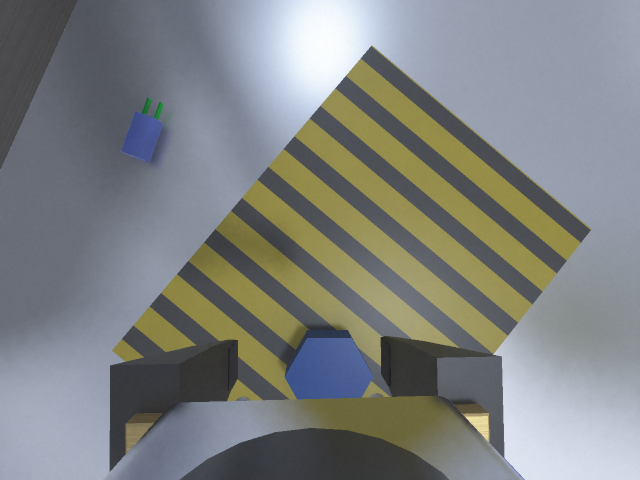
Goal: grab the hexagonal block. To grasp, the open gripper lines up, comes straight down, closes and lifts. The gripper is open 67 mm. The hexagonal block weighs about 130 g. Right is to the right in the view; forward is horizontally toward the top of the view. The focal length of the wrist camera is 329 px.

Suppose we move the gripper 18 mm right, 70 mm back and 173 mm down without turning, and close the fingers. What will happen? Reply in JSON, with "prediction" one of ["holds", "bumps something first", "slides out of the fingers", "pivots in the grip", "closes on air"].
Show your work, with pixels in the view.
Open fingertips: [293, 372] and [361, 370]
Their height above the table: 13 mm
Way in: a finger hits the hexagonal block at [292, 370].
Answer: {"prediction": "bumps something first"}

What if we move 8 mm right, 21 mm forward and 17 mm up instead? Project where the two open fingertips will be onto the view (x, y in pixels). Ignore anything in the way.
[250, 320] and [408, 317]
